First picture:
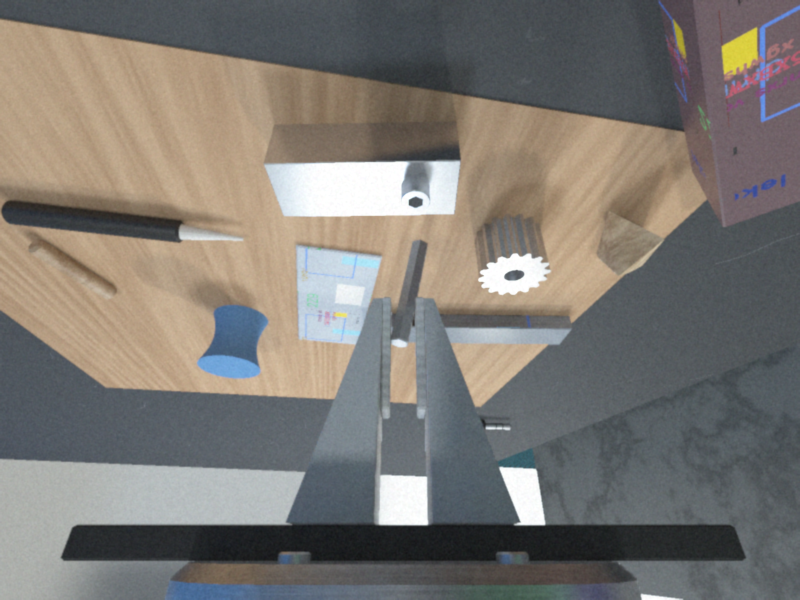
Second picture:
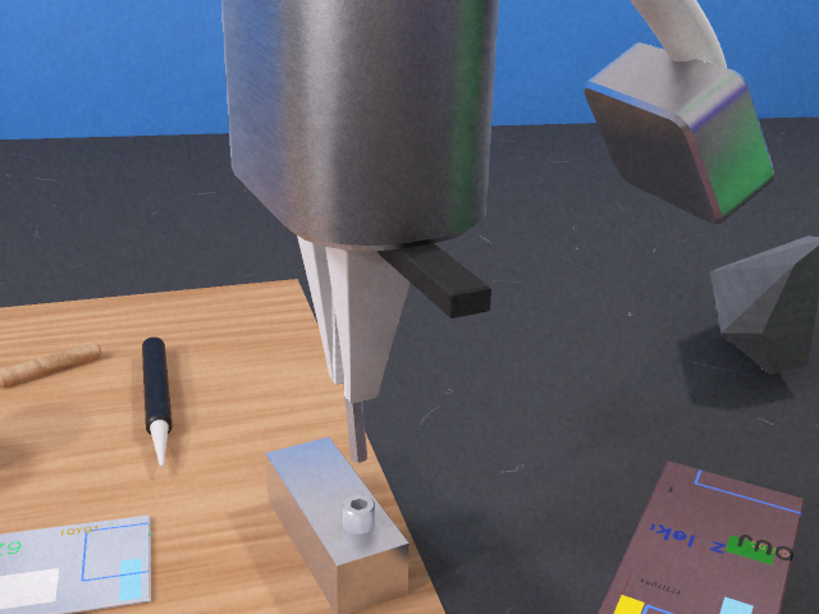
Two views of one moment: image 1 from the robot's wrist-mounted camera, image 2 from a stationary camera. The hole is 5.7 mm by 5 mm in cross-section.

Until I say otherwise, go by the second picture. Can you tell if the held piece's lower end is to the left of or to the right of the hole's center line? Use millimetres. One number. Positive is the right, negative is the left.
0.1
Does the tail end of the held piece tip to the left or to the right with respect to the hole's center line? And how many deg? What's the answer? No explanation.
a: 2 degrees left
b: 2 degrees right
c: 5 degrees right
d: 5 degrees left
d
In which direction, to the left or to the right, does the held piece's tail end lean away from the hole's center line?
Left
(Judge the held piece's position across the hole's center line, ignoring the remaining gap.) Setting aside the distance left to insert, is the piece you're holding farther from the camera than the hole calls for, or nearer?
Nearer
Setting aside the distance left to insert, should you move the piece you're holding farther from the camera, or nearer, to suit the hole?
Farther
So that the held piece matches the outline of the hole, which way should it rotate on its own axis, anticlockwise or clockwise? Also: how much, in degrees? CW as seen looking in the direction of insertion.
1 degree anticlockwise
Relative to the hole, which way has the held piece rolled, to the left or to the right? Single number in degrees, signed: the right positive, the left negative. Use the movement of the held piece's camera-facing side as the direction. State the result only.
-1
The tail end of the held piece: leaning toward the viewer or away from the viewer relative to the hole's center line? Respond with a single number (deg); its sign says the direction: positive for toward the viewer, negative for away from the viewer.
-10
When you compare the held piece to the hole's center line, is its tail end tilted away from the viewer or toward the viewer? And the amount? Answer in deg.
10 degrees away
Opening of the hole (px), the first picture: (415, 202)
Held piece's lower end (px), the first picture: (420, 244)
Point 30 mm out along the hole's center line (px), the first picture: (417, 278)
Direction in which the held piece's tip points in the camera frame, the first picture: [0.19, -0.84, 0.50]
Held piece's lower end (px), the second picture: (359, 459)
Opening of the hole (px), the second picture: (358, 504)
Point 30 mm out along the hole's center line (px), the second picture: (358, 420)
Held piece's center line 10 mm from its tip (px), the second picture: (356, 428)
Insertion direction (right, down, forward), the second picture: [-0.02, 0.90, 0.44]
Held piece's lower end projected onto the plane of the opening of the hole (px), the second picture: (359, 506)
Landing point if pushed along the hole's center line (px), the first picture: (419, 203)
